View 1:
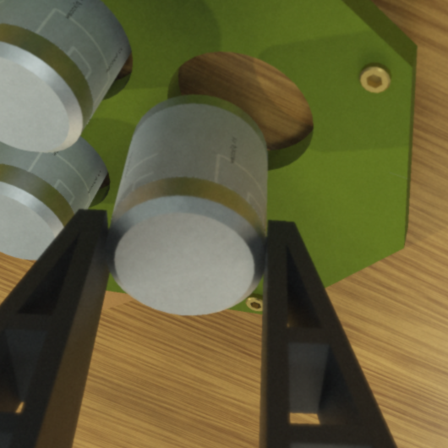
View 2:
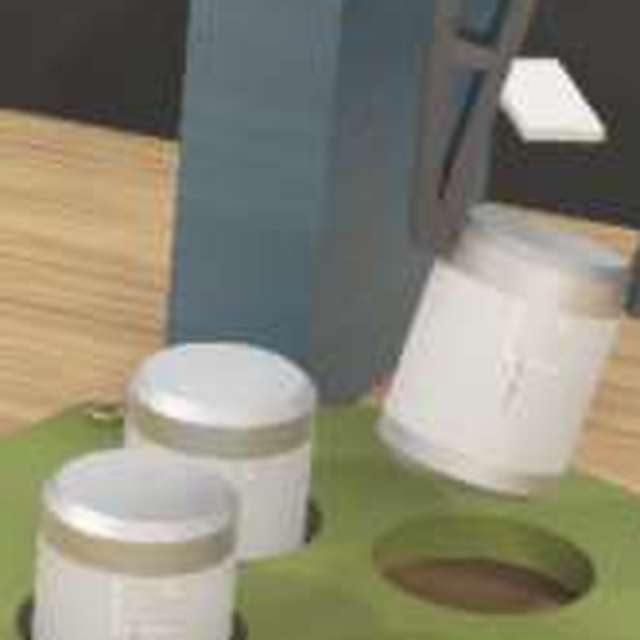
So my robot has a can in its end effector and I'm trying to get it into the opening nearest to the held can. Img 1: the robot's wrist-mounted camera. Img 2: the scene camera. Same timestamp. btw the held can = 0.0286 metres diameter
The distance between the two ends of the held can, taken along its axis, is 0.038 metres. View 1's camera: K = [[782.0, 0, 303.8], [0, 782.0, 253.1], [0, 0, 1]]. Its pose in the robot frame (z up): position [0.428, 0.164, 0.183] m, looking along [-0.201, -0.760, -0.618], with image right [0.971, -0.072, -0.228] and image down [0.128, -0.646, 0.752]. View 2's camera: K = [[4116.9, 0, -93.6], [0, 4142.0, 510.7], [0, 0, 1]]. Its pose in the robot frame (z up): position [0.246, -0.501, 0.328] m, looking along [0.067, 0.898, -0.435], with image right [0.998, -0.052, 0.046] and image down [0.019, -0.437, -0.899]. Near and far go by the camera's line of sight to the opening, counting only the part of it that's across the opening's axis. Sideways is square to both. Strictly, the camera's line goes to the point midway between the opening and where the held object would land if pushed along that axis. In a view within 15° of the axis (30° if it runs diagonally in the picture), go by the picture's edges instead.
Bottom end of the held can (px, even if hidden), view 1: [200, 148]
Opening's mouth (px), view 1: [239, 115]
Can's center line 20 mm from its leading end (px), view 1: [193, 206]
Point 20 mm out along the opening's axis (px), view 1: [213, 176]
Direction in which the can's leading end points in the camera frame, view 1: [-0.03, -0.66, 0.75]
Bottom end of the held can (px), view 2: [462, 471]
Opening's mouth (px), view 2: [483, 563]
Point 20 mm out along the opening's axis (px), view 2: [497, 443]
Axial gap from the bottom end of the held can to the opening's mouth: 14 mm
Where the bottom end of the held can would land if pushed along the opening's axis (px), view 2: [452, 556]
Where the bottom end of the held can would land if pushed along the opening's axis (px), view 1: [220, 106]

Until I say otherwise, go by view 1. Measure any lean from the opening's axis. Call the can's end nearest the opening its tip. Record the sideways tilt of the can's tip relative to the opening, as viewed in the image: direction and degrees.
Left, 10°

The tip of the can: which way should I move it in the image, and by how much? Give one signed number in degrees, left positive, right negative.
-10°

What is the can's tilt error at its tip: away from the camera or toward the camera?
The tip is off by 14° away from the camera.

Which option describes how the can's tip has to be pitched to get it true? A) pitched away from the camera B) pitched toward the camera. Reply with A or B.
B
